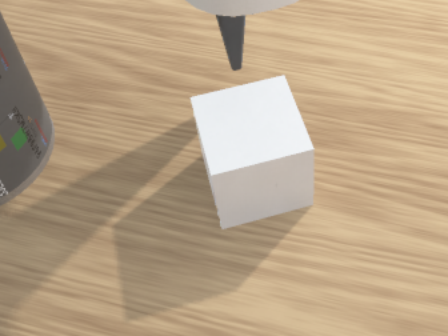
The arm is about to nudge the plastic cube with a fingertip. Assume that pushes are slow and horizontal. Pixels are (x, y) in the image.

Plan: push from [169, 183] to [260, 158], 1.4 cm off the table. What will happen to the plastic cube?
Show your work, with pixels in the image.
In the image, it goes mostly right.
The center of mass is at [253, 152]. Projected to the push's height, it's at [254, 160].
The push's line passes through the center of mass.
Pushing right, through the center of mass, slides it with almost no turn.
Answer: It slides along with almost no turn.
